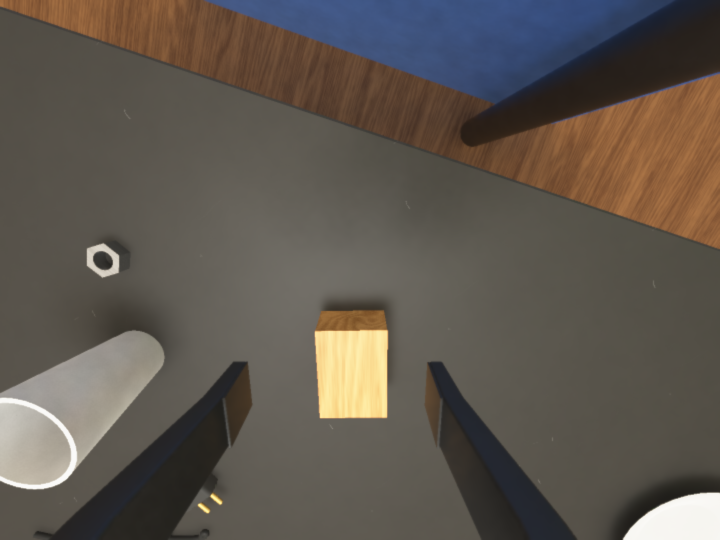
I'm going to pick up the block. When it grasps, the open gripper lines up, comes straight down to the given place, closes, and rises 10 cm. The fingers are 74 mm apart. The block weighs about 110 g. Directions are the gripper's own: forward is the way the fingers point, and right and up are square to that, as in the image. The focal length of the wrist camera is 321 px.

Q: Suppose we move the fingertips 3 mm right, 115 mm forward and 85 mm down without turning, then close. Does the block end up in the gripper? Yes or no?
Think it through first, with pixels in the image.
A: Open fingertips: [309, 388] and [398, 388]
Their height above the table: 36 mm
Way in: clear.
The fingers overlap it by 5 mm from their tips.
Width at the pads: 56 mm
Once gripped, the pads press on it head-on.
Weight: about 110 g
Center of mass: [352, 362], 14 mm horizontally from the middle of where it's gripped
The pads can hold that.
Answer: Yes
